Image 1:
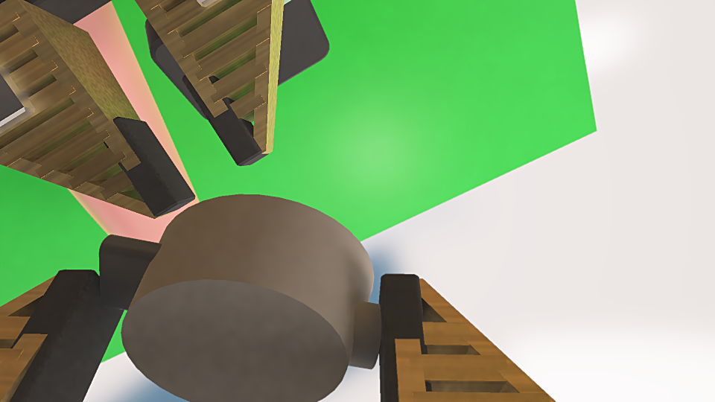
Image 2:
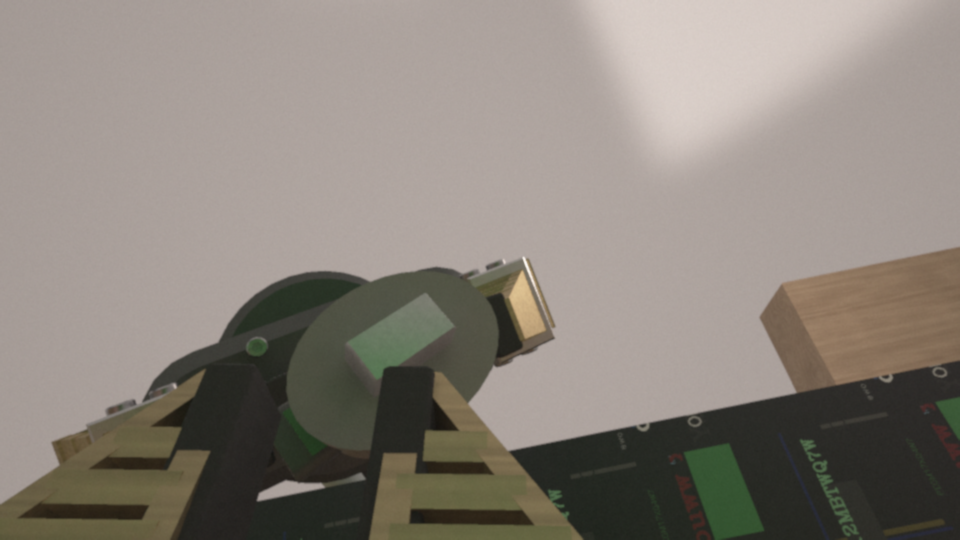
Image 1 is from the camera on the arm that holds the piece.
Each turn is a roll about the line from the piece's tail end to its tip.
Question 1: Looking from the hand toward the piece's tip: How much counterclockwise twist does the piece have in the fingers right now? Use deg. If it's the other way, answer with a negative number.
-12

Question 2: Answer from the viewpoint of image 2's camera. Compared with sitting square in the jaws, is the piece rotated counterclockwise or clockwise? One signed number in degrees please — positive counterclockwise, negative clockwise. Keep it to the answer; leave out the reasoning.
12

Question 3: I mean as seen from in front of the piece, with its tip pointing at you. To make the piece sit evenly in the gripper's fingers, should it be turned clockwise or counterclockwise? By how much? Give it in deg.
Clockwise, 12 deg

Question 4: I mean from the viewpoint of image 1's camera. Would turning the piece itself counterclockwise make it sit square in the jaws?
Yes
